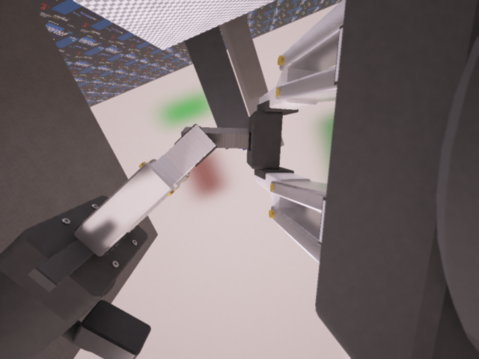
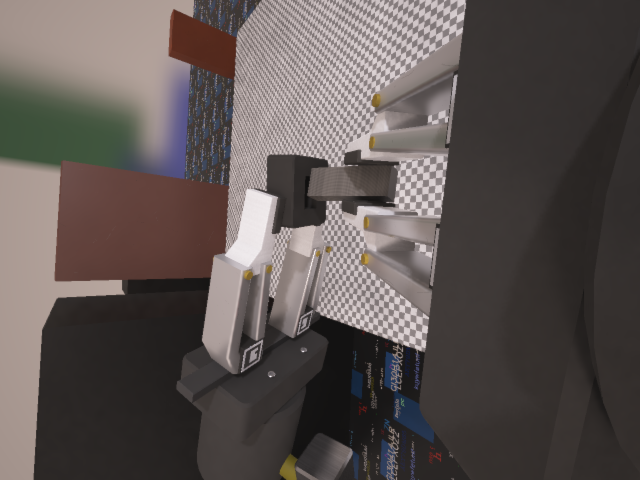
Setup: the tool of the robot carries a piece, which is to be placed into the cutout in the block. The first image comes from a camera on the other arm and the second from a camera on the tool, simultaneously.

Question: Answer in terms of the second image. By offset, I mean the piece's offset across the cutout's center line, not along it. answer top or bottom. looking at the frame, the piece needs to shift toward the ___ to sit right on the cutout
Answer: bottom

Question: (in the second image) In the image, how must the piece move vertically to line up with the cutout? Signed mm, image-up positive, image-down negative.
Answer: -4 mm

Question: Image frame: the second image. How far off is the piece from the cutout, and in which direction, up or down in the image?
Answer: 4 mm up

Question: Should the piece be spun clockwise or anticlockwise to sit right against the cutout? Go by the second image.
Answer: anticlockwise

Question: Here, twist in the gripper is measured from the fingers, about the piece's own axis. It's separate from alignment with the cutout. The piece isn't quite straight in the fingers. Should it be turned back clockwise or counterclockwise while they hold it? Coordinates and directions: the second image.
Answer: It should be turned back counterclockwise, 17 degrees.

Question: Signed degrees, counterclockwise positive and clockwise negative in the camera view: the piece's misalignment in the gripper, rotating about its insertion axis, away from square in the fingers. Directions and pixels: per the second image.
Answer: -17°

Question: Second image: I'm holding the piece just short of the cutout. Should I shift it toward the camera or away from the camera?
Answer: I should shift it toward the camera.

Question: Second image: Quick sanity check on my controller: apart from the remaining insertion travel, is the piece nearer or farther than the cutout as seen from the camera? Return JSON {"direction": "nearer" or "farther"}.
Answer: {"direction": "farther"}

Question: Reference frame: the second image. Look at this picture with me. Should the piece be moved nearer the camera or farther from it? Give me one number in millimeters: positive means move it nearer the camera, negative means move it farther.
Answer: +2 mm

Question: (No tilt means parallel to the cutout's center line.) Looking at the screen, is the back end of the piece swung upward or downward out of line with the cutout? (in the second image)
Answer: upward
